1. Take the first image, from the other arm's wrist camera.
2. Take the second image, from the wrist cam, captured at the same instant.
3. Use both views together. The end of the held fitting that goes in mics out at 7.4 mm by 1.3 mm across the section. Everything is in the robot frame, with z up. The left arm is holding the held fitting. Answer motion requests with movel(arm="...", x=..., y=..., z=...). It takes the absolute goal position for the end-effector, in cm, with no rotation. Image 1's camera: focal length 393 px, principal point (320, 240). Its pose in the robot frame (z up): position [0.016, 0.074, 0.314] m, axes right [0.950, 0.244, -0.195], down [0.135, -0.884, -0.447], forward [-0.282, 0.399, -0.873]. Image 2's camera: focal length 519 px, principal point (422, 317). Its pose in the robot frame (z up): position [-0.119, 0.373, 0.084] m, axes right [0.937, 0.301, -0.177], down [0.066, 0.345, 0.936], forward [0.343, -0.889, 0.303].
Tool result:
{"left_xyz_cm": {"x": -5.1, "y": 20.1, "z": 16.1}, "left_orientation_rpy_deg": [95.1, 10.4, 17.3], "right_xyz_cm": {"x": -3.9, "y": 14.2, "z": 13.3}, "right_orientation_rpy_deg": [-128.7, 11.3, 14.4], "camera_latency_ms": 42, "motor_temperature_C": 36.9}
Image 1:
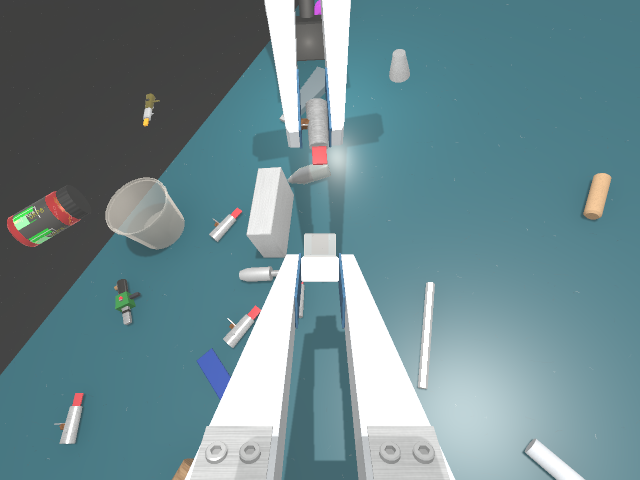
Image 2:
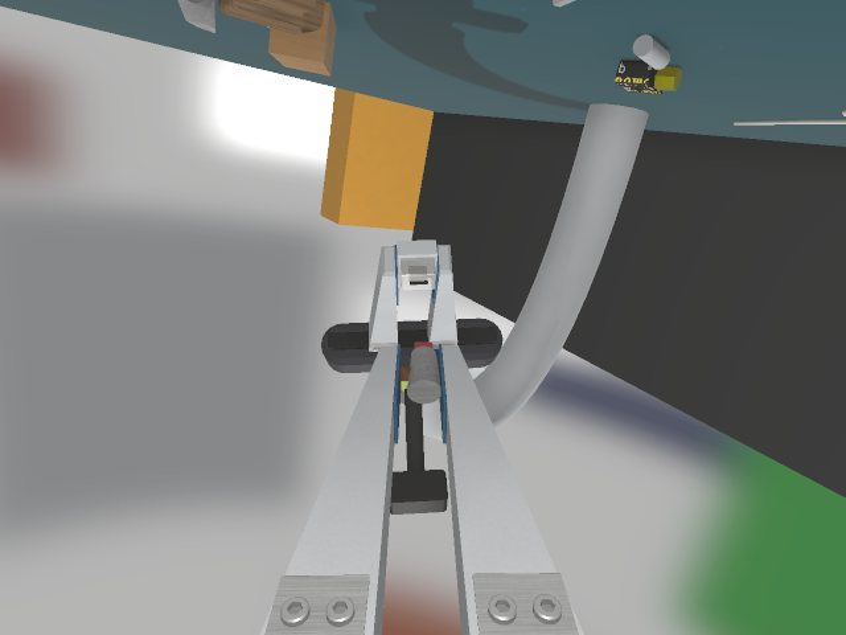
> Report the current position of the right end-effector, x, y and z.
{"x": -3.9, "y": 14.2, "z": 13.3}
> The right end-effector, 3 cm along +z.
movel(arm="right", x=-3.9, y=14.2, z=16.3)
